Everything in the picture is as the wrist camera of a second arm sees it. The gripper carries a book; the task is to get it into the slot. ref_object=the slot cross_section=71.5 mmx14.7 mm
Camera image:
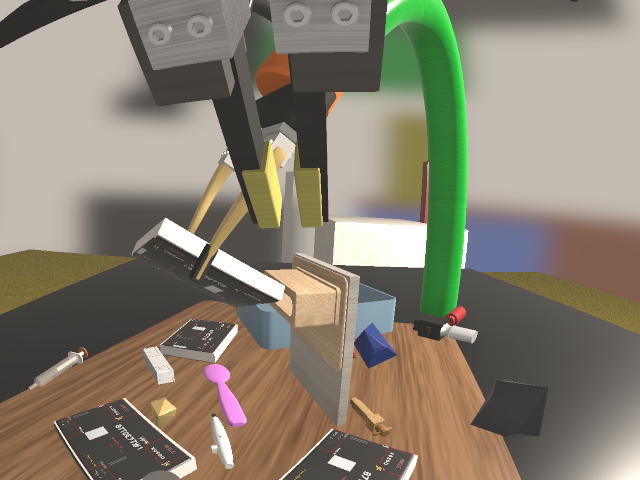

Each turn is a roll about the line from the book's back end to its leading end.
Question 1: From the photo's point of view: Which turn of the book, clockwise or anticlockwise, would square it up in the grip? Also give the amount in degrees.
clockwise, 24 degrees
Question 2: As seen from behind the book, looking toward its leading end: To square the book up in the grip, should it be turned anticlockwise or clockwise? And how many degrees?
clockwise, 24 degrees
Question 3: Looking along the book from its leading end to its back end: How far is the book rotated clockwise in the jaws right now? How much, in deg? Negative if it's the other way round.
+24
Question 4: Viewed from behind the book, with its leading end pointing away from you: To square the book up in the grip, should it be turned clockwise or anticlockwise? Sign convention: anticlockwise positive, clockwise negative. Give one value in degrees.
-24
